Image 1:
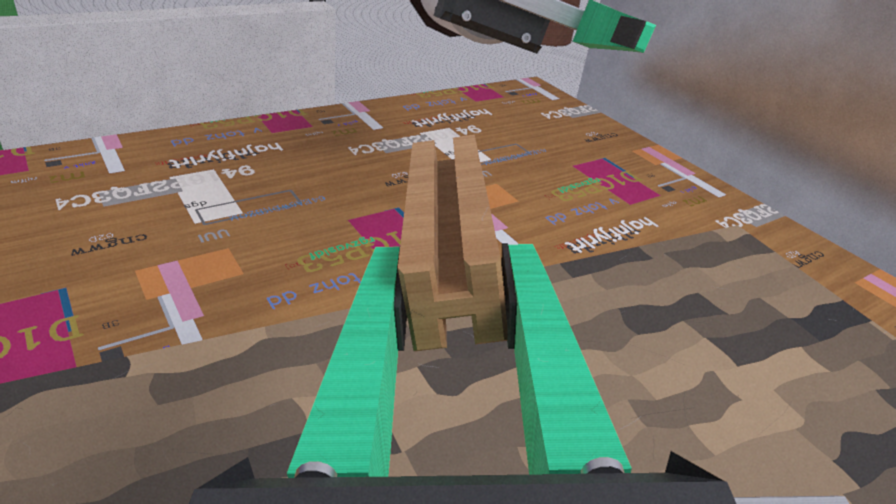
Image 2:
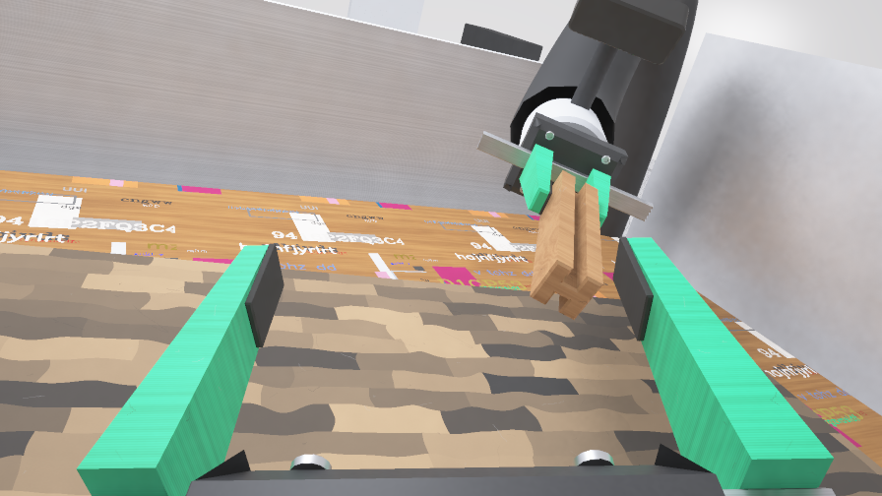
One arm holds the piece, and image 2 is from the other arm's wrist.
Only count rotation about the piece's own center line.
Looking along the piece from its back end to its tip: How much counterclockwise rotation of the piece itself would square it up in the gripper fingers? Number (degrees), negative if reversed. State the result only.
-6

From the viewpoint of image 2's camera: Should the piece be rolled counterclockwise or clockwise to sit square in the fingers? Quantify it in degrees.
counterclockwise, 6 degrees

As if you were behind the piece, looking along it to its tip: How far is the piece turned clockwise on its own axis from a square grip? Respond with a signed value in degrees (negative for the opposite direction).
-6
